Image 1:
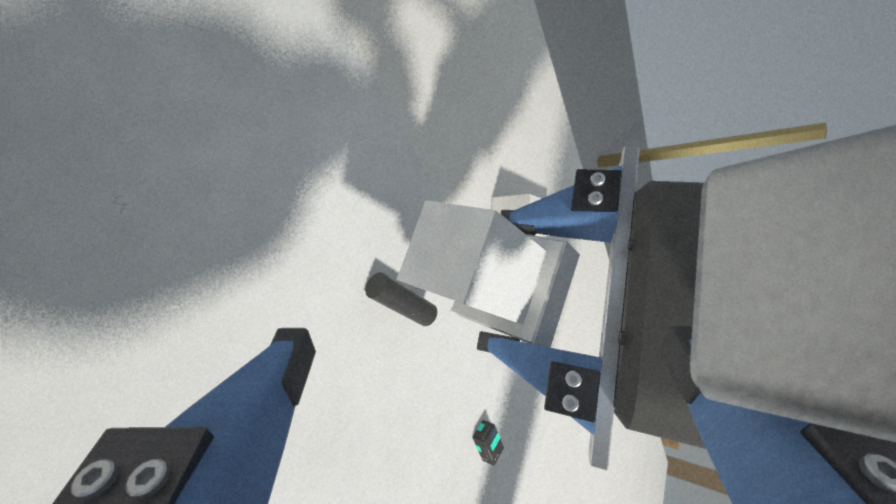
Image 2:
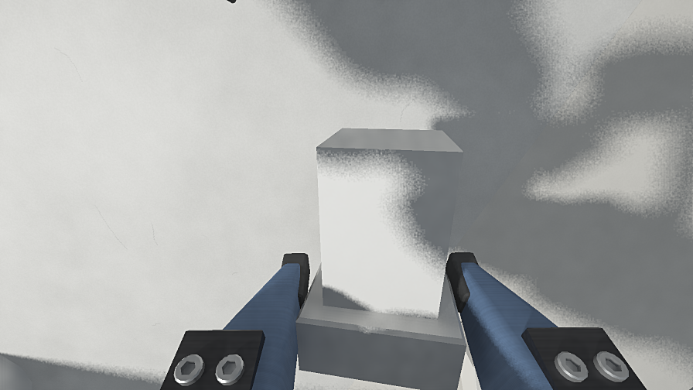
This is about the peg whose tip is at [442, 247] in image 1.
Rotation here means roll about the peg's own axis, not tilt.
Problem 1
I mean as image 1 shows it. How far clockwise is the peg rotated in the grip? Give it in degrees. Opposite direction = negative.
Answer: 10.2
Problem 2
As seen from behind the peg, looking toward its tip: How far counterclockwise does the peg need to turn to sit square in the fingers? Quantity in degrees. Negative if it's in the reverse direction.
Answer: -10.2
